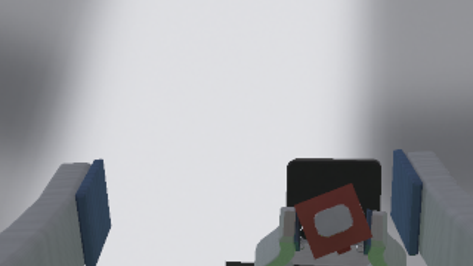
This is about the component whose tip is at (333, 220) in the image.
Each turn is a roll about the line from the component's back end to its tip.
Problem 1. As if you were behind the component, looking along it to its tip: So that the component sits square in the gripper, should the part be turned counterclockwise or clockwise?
Counterclockwise

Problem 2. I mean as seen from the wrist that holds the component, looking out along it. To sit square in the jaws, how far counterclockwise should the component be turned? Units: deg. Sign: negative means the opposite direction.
23.8

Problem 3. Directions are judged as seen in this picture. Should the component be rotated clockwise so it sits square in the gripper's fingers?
Yes

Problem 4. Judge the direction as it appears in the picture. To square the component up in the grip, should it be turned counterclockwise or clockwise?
Clockwise
